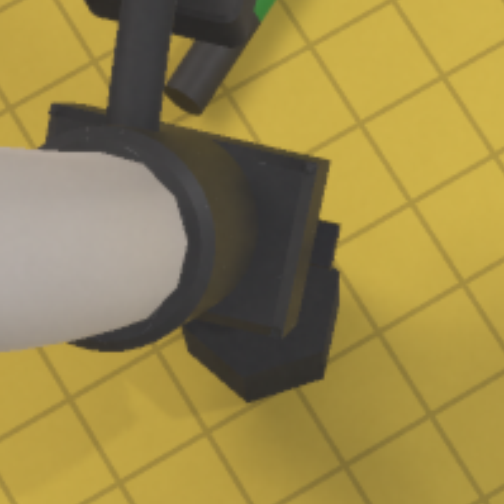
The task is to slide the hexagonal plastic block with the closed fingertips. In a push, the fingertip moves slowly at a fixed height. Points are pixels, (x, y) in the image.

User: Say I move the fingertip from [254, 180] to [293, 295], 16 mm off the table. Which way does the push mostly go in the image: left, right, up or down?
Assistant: down

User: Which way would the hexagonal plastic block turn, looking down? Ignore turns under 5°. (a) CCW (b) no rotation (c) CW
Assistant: c
